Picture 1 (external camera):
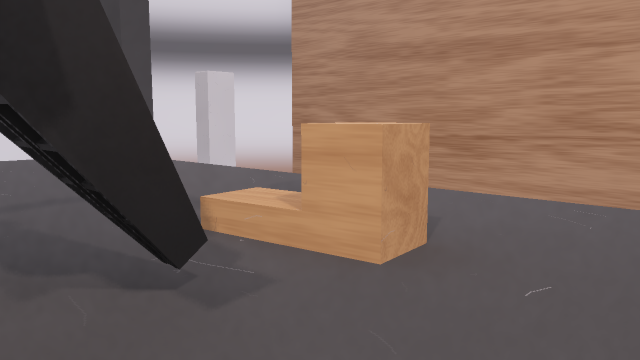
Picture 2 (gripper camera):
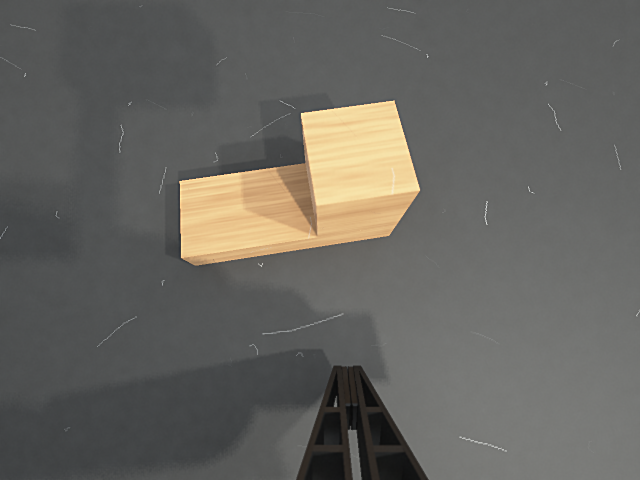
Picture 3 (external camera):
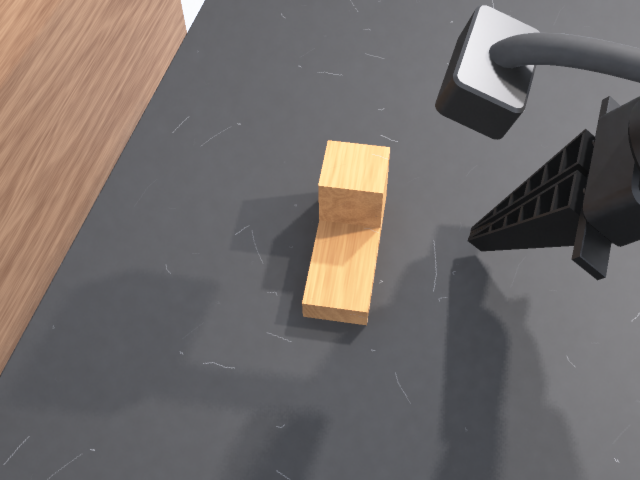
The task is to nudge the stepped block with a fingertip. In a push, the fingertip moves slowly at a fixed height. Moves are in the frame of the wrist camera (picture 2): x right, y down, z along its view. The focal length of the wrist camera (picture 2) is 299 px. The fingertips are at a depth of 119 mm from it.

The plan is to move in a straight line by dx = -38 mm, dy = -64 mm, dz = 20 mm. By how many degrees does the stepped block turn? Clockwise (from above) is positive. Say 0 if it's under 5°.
22
